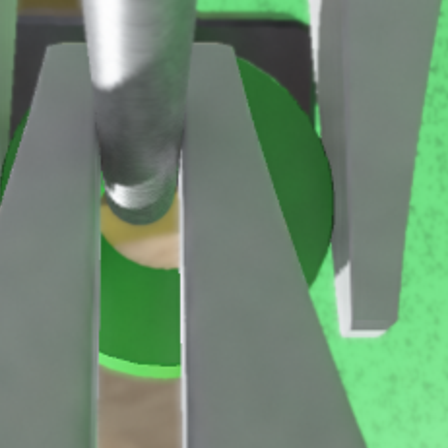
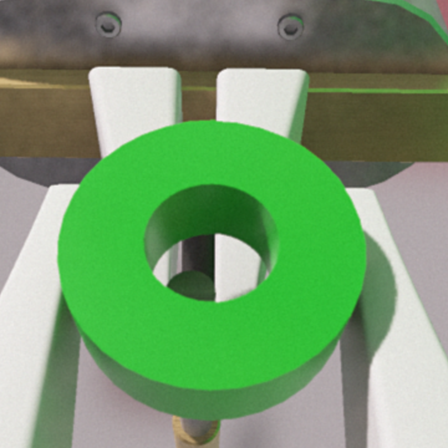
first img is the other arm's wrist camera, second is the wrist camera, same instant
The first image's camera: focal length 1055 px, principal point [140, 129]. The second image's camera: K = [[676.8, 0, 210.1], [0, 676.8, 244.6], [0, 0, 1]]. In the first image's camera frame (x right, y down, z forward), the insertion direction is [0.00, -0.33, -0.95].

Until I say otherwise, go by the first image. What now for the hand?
It's lined up and straight, so push it straight on.
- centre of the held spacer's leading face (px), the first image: [166, 194]
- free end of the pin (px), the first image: [140, 191]
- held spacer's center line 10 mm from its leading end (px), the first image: [164, 218]
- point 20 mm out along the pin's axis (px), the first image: [140, 237]
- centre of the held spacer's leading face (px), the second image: [210, 285]
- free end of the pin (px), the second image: [190, 293]
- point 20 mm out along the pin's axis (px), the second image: [186, 214]
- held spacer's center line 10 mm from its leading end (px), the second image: [211, 247]
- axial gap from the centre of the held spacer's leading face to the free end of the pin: 4.2 mm
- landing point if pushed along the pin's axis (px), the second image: [210, 299]
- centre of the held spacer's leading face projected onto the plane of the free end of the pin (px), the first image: [167, 183]
